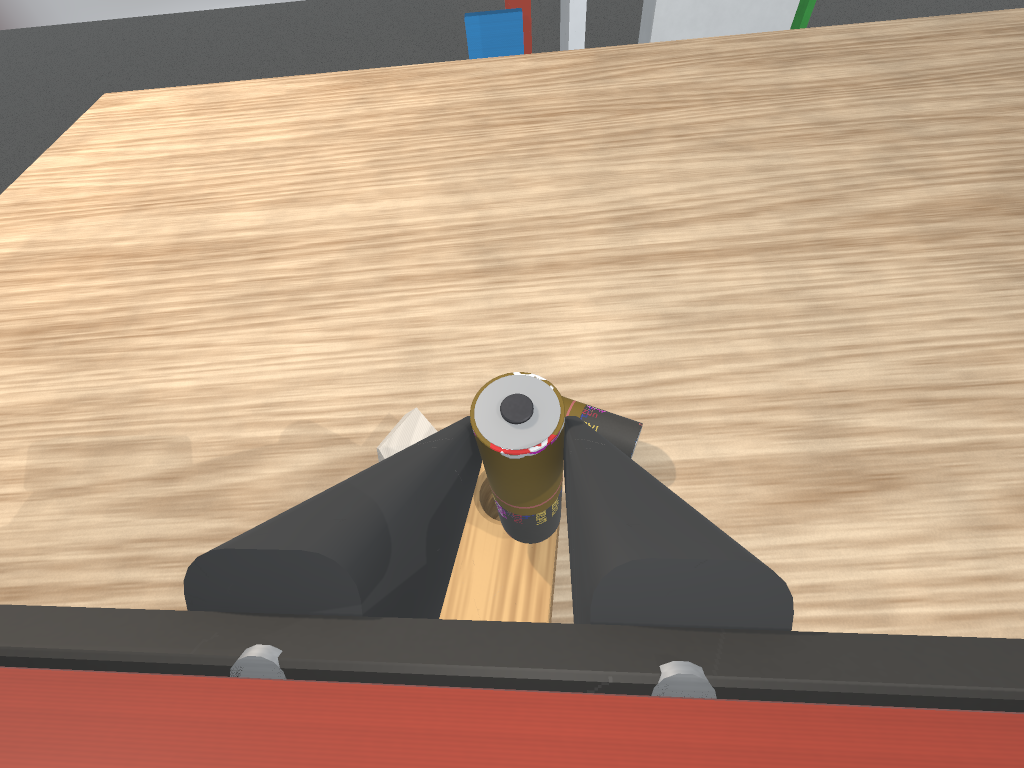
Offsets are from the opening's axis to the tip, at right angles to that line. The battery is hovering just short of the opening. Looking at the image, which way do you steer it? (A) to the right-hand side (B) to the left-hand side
B
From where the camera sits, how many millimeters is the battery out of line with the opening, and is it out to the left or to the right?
7.2 mm, to the right
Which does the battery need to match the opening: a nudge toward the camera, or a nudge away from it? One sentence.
It needs a nudge away from the camera.
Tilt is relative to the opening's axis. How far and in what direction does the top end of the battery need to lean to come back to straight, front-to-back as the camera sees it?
2° away from the camera
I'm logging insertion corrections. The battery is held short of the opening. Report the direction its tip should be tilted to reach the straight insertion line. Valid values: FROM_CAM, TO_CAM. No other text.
TO_CAM
